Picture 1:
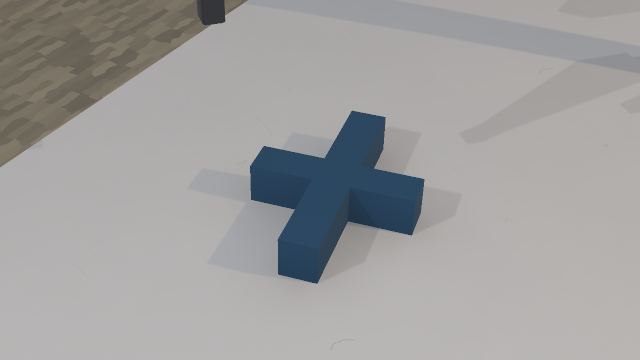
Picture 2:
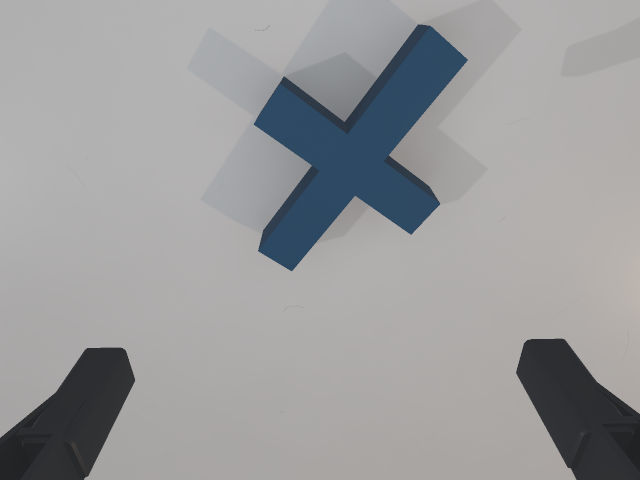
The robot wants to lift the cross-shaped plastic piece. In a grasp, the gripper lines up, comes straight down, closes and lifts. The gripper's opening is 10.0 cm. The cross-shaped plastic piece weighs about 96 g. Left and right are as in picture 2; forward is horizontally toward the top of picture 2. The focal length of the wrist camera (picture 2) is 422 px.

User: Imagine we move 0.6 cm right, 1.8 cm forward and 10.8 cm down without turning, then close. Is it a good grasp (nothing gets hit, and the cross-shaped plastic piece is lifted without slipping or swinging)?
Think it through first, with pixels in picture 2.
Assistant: Open fingertips: (226, 162) and (442, 158)
Their height above the table: 2.7 cm
Way in: clear.
Between the pads: nothing. They close 0.3 cm short of it.
Answer: No

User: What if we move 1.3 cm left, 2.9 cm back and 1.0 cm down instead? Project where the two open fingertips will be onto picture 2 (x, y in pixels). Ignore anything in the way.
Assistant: (121, 408) and (441, 402)

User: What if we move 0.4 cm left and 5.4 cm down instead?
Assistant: (177, 257) and (447, 251)
